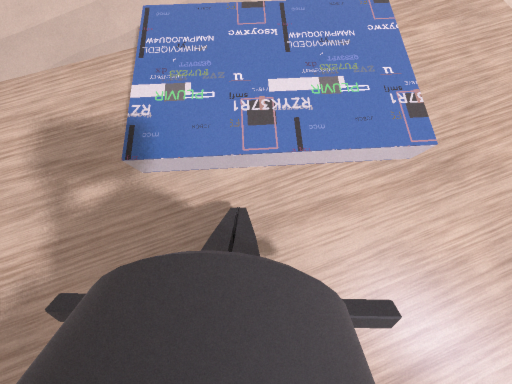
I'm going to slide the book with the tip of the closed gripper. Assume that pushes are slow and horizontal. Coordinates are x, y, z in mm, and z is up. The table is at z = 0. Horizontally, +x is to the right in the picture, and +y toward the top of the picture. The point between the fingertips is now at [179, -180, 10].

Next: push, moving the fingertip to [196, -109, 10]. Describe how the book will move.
It slides along with almost no turn.

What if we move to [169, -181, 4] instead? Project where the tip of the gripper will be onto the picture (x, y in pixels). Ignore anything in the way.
[223, 216]

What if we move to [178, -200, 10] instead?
[235, 249]

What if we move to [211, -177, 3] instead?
[289, 211]

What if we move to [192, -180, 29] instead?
[262, 207]
